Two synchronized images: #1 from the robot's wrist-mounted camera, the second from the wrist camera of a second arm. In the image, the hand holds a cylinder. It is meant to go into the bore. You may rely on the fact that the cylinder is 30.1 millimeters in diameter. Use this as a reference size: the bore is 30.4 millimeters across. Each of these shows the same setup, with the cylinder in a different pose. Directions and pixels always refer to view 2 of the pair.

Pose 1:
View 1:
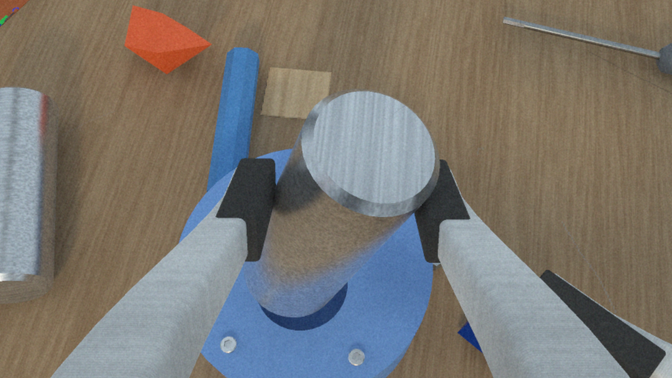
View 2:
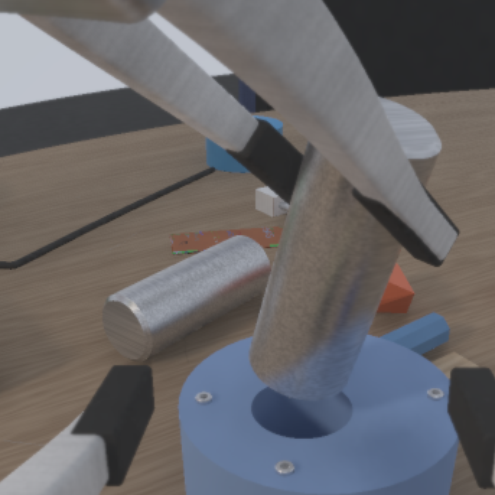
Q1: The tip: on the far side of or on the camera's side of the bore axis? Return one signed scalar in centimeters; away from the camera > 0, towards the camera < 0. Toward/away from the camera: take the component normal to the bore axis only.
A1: 0.2

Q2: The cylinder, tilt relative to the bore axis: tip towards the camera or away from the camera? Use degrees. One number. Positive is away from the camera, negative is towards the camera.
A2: 10
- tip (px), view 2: (298, 367)
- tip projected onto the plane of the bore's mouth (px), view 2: (297, 402)
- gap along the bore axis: 1.3 cm

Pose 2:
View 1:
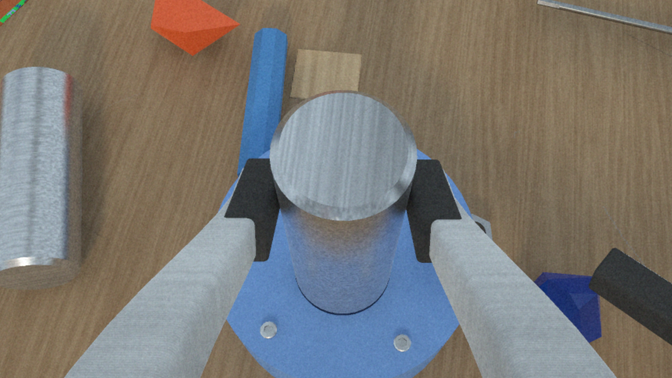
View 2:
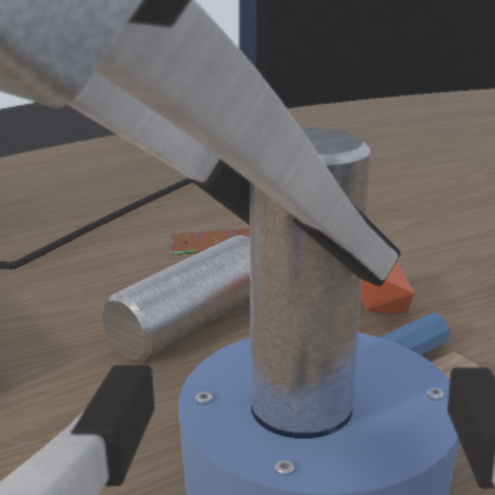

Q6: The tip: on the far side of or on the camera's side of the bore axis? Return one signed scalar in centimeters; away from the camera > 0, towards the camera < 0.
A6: 0.0

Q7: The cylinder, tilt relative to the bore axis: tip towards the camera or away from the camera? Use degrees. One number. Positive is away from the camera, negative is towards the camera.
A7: 0
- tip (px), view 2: (302, 407)
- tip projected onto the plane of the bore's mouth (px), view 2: (301, 407)
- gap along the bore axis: 0.0 cm

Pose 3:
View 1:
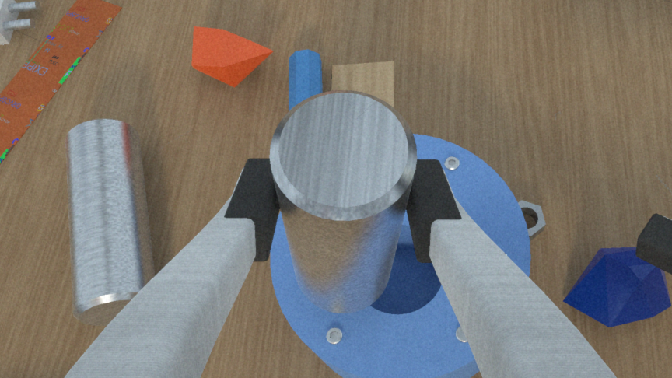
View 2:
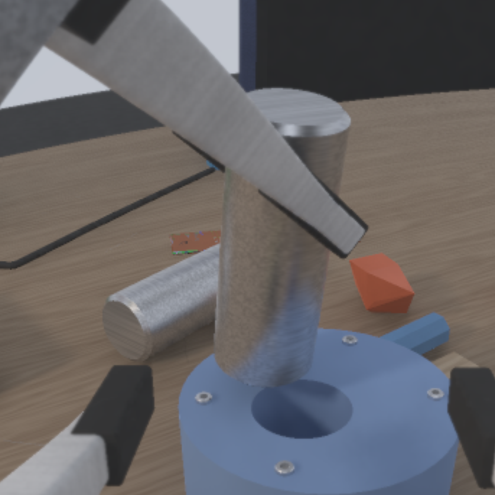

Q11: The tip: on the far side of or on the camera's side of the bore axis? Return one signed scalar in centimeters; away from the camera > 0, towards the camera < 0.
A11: 1.2

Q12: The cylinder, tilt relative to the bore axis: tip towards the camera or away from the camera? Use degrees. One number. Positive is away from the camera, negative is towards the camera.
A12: 7
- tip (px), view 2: (262, 358)
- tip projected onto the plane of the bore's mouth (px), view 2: (263, 384)
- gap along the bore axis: 1.0 cm
